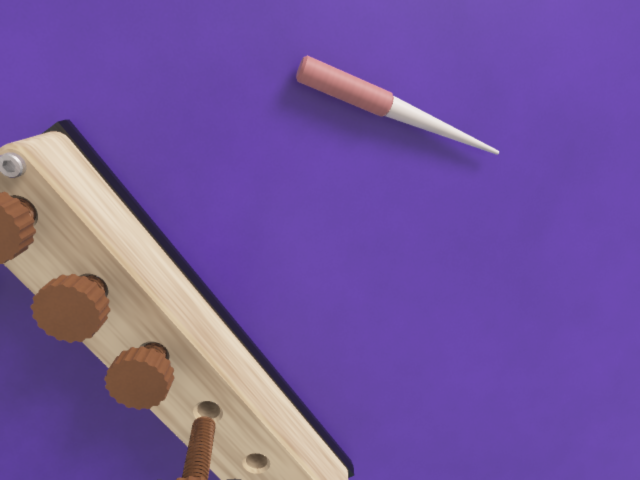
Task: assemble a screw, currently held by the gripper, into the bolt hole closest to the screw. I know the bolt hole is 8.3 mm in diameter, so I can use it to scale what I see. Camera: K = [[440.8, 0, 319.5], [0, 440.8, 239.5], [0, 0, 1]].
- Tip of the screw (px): (204, 424)
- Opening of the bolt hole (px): (208, 412)
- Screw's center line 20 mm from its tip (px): (195, 475)
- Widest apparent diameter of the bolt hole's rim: 23 px
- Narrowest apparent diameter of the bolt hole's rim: 18 px
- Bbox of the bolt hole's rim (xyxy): [196, 403, 219, 421]
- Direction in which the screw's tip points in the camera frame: [-0.11, -0.38, 0.92]
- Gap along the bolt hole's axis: 5.7 mm
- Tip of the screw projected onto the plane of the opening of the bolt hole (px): (208, 412)
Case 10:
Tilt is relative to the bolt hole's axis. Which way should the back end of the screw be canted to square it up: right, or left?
It should be canted left.
